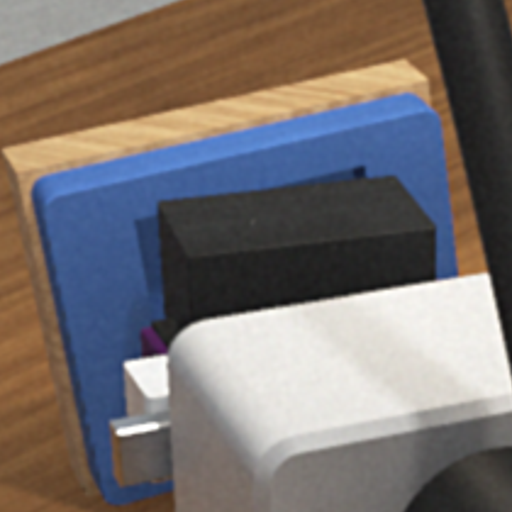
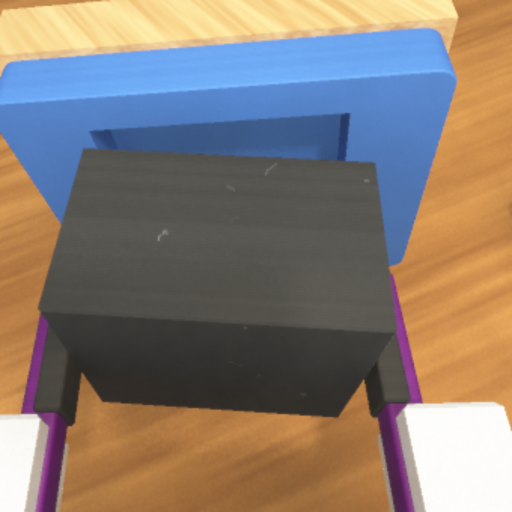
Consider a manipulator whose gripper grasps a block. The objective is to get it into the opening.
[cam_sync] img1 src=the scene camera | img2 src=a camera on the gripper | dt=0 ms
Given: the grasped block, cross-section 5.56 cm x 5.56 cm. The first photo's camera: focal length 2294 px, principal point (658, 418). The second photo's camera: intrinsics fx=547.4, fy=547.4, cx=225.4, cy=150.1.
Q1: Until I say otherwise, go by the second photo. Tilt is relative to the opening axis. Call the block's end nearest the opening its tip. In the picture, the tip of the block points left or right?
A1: right

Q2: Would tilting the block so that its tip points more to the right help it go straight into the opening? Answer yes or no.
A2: no

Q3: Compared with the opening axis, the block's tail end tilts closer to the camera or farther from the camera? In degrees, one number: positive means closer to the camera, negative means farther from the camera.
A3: 0

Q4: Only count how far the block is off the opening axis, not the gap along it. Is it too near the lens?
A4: Yes

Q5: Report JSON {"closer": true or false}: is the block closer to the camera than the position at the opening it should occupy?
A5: {"closer": true}

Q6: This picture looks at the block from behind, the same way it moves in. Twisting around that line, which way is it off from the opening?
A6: Clockwise.

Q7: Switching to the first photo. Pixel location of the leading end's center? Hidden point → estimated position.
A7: (281, 297)

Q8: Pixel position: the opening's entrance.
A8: (268, 298)

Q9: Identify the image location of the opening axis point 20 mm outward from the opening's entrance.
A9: (294, 332)

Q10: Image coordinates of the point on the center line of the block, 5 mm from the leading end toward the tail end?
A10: (287, 305)

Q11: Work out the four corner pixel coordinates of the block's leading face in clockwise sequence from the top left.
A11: (156, 200), (394, 174), (397, 386), (170, 419)

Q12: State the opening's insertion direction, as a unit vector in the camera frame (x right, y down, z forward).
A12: [-0.43, -0.43, 0.79]

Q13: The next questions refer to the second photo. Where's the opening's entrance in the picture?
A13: (230, 195)

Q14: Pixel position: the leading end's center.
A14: (227, 227)

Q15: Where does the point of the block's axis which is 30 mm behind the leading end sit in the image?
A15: (218, 361)

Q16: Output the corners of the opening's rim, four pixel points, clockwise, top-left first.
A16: (88, 130), (350, 112), (337, 243), (146, 253)

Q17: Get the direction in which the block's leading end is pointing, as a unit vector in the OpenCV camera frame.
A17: [0.06, -0.78, 0.62]

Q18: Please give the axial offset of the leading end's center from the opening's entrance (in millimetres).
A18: 13.1 mm

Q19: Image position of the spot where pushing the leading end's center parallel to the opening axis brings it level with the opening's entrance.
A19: (227, 181)

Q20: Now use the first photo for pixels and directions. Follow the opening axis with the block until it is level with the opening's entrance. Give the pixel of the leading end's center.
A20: (265, 276)

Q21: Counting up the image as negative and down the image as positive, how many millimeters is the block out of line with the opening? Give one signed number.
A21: -6.1 mm

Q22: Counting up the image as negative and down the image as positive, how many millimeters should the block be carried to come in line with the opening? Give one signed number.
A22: +6.1 mm
